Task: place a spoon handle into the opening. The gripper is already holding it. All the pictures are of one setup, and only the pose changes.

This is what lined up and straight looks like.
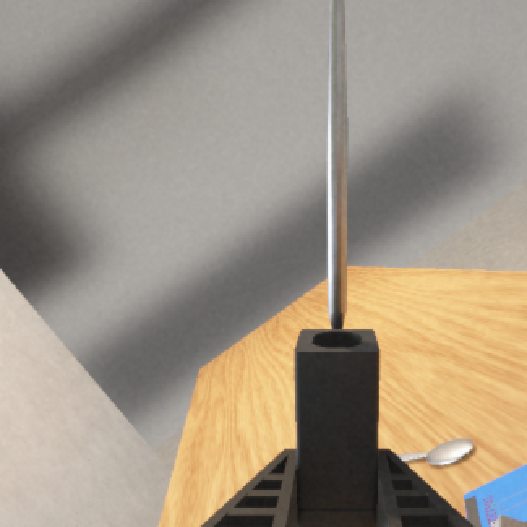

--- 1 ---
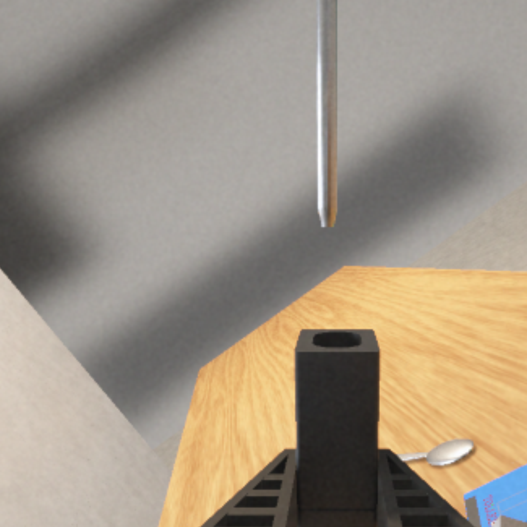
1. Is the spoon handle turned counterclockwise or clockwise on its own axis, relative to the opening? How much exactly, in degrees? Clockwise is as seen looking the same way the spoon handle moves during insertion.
0 degrees

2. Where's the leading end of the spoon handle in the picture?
[328, 226]

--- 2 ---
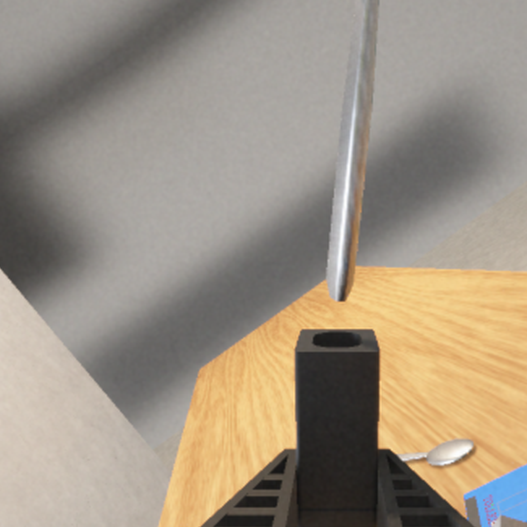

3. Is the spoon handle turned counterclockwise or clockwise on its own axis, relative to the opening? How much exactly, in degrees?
18 degrees counterclockwise

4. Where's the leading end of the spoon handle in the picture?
[337, 299]

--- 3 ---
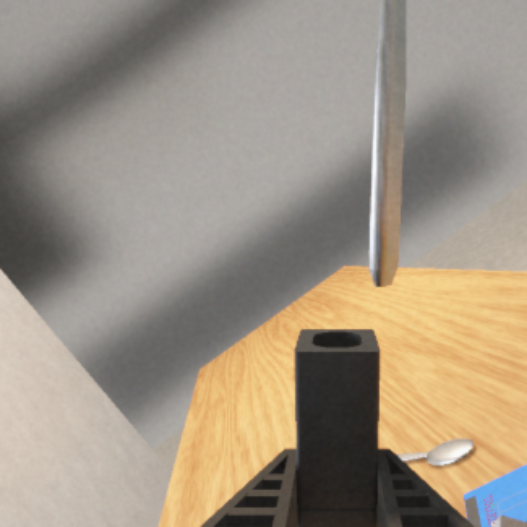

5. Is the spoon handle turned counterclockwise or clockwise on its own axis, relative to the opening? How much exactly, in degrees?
25 degrees clockwise

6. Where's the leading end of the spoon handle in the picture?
[383, 285]

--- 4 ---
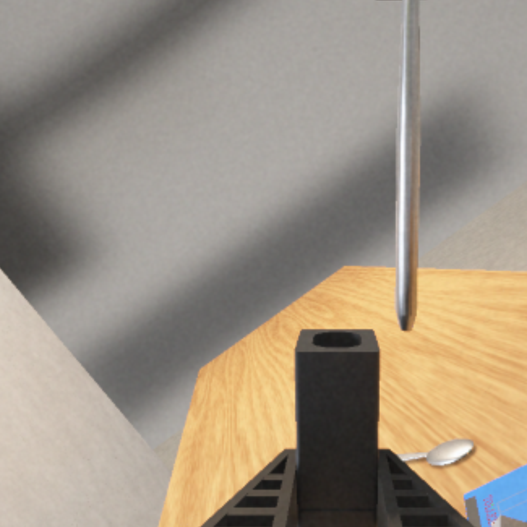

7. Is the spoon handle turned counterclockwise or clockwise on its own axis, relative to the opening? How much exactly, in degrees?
0 degrees

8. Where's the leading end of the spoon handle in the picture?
[405, 328]
